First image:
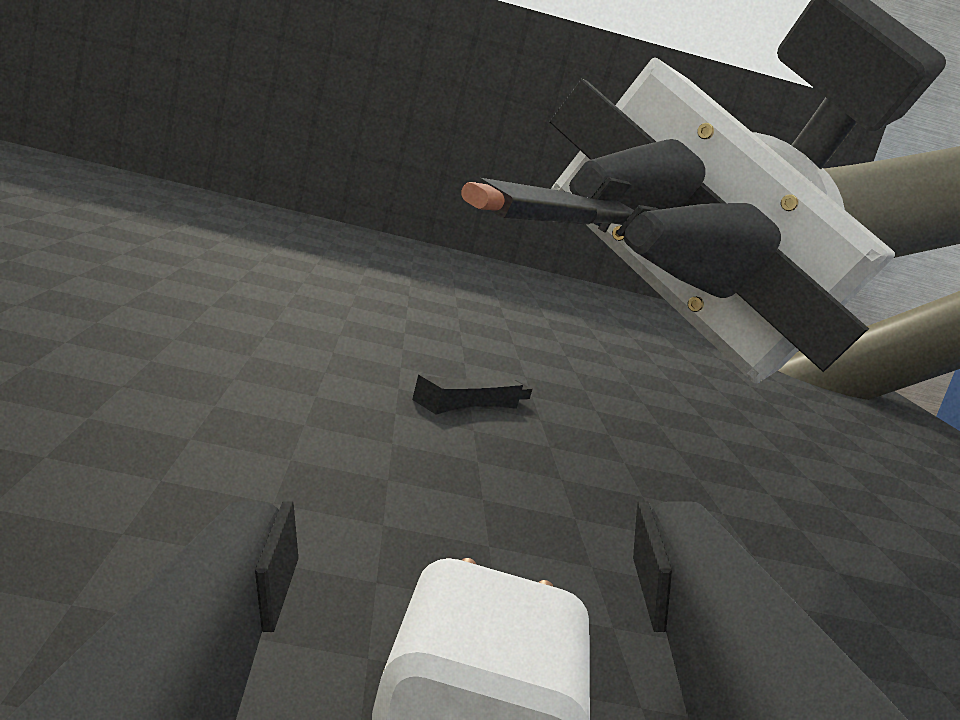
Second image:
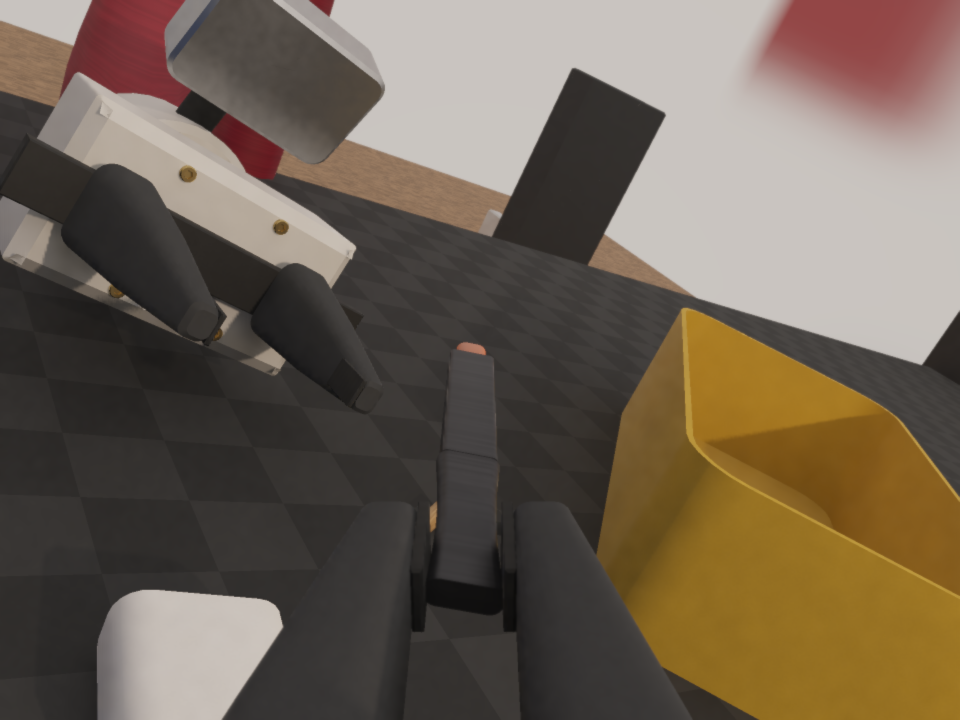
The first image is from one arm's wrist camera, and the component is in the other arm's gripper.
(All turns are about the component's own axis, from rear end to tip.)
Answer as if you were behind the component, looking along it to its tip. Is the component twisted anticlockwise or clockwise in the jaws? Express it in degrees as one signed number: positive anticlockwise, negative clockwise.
-12
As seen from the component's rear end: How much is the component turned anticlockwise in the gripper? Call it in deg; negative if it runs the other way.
-12
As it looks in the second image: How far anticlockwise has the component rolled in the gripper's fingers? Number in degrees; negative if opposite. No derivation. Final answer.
-12
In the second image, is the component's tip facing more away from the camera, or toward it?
Away
